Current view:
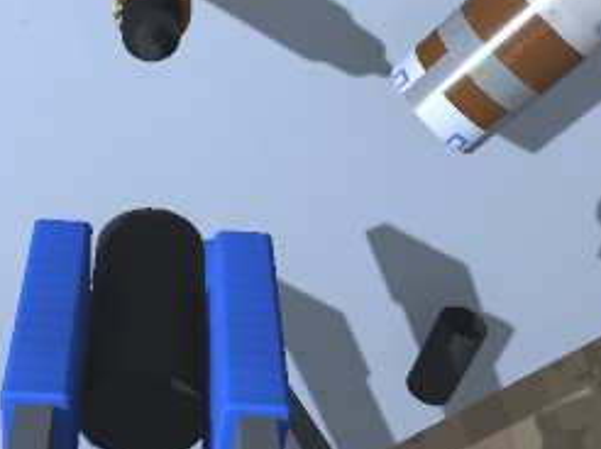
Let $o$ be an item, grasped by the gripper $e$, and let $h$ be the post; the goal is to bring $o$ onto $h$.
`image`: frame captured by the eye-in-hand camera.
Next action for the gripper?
Move the item 1.8 mm left and 1.0 mm away from the camera. Then guide it straight on.
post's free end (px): [150, 51]
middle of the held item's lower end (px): [150, 249]
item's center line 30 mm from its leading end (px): [144, 392]
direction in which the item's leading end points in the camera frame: [0.01, -0.63, 0.78]
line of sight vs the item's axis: 40°
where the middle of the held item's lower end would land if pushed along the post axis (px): [158, 47]
